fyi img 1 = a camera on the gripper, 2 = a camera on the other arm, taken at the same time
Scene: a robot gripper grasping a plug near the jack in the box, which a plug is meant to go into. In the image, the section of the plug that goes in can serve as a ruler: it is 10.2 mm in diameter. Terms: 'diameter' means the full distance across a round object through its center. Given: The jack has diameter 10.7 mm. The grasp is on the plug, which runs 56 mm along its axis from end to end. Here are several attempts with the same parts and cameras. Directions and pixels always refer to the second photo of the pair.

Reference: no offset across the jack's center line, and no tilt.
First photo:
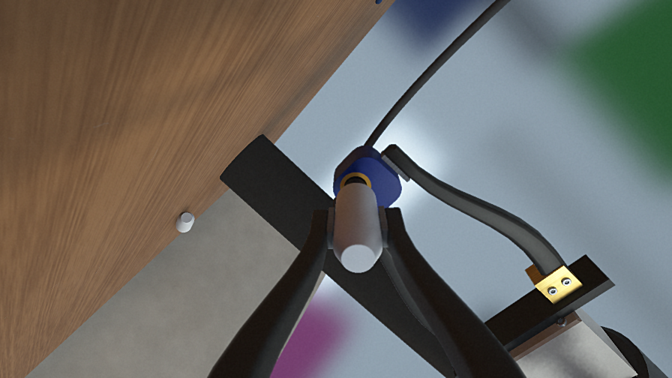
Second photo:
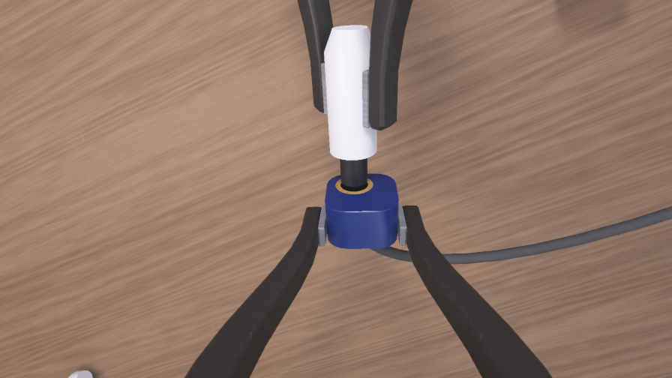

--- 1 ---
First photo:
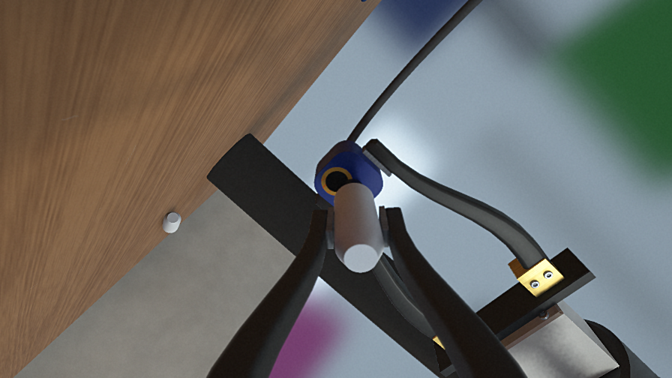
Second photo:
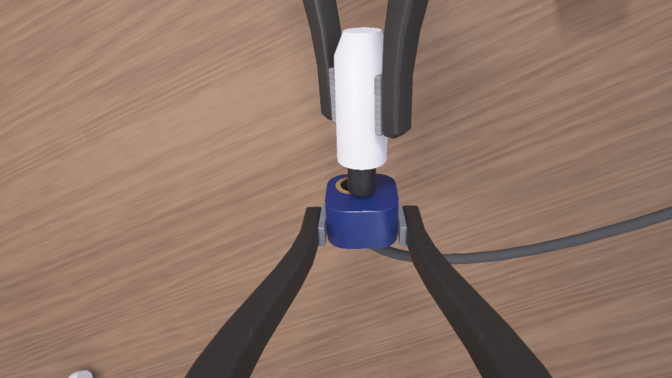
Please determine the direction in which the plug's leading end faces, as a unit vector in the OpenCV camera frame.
[0.03, 0.86, 0.51]

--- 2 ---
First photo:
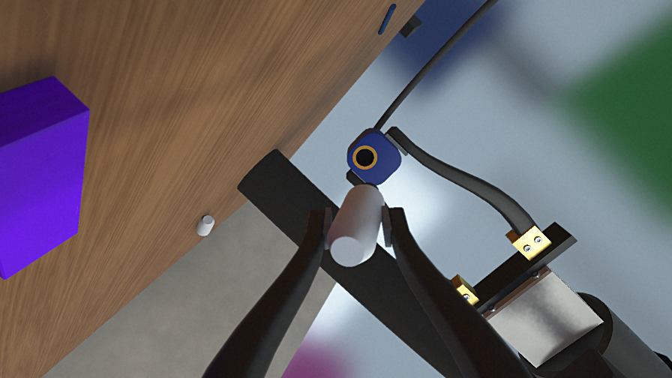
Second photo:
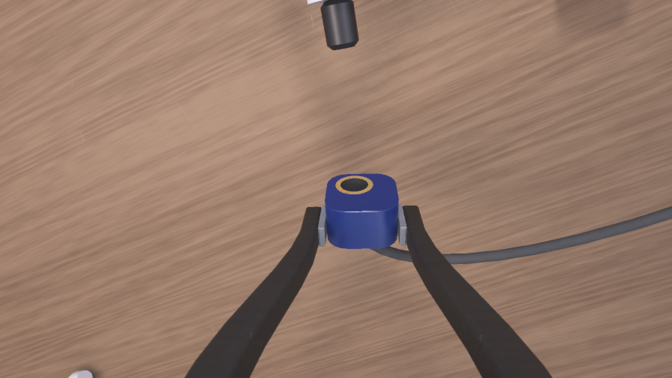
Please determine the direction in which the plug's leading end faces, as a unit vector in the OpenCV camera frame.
[0.18, 0.90, 0.39]

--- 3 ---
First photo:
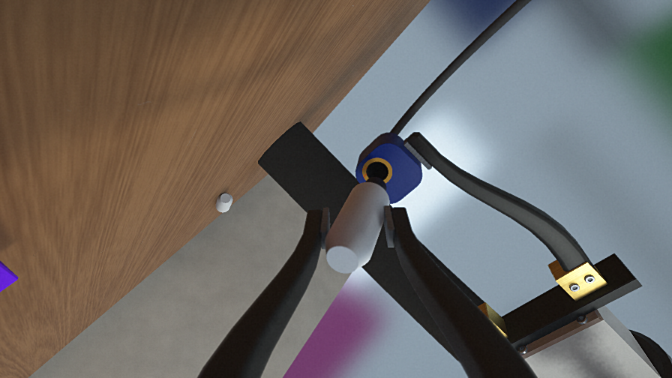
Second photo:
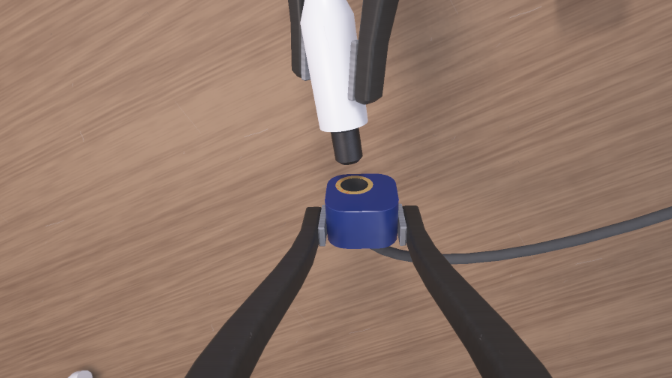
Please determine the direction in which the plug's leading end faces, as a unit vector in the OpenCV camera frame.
[0.16, 0.90, 0.41]
